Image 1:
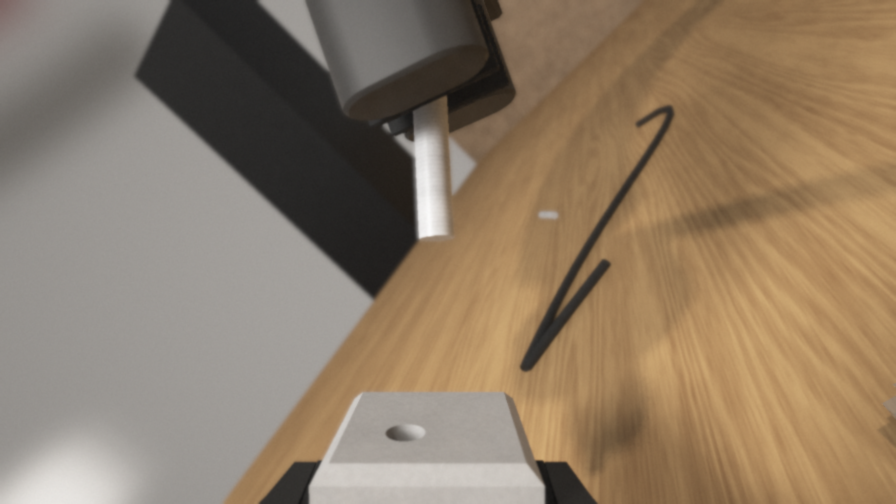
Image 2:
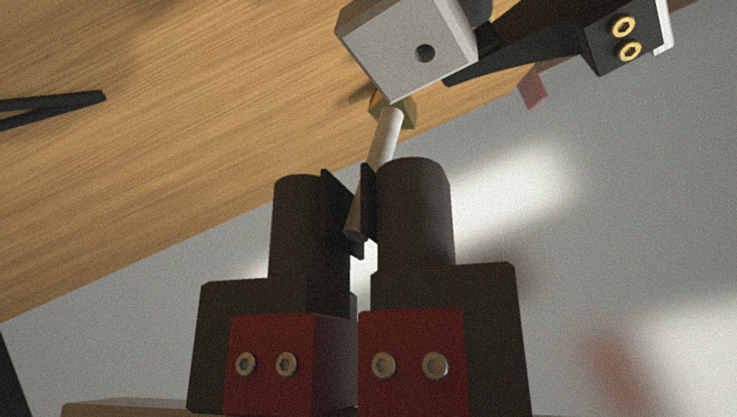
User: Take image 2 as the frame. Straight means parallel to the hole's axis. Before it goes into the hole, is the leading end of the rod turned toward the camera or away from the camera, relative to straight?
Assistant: toward

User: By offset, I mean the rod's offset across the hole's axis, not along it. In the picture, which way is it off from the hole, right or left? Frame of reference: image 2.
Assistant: left

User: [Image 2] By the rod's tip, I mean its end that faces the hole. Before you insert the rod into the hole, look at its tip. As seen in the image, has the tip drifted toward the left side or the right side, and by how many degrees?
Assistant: The right side, 9 degrees

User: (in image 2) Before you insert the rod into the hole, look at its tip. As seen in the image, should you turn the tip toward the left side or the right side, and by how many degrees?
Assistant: The left side, 9 degrees

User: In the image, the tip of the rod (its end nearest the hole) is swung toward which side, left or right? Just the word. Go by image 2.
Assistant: right
